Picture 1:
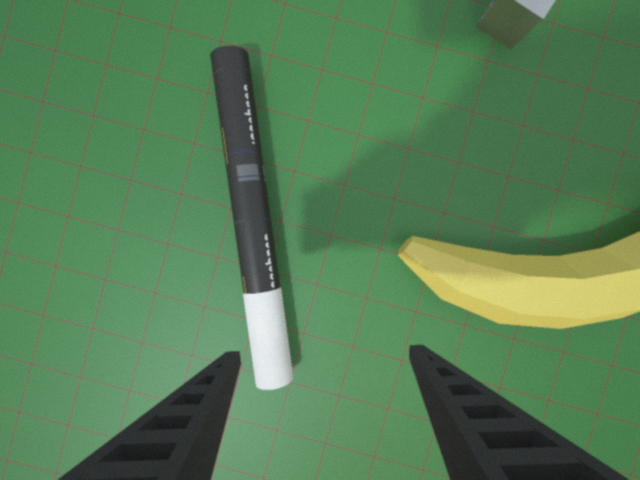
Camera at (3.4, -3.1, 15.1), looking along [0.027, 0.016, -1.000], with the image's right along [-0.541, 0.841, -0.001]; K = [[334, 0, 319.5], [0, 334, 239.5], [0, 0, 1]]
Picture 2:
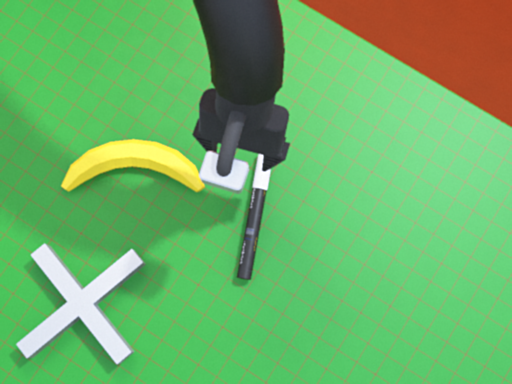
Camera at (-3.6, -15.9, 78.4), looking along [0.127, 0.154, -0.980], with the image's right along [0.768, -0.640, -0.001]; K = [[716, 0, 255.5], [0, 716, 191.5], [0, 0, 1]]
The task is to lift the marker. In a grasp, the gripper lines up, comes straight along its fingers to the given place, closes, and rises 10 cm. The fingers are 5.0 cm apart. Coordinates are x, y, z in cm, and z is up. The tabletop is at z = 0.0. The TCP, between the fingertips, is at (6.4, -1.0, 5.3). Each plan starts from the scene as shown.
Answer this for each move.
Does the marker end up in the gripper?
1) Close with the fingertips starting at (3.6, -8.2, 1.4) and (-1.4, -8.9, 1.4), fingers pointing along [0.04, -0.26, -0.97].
No
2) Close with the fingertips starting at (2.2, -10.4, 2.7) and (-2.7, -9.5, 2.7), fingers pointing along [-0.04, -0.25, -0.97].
No
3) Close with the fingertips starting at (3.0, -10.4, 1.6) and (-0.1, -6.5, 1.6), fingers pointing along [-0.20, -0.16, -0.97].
No
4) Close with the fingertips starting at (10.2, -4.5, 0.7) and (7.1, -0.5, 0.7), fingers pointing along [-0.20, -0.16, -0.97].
Yes
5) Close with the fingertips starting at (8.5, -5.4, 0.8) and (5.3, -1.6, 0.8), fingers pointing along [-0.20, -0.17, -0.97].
Yes
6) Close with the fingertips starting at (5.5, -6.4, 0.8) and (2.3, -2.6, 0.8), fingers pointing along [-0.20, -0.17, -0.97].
Yes
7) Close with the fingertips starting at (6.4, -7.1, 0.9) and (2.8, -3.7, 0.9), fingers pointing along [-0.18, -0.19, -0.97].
Yes
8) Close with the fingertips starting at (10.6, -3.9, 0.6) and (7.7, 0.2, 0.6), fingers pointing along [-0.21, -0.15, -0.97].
Yes
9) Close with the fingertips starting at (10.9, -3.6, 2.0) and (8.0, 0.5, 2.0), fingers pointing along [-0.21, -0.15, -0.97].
No
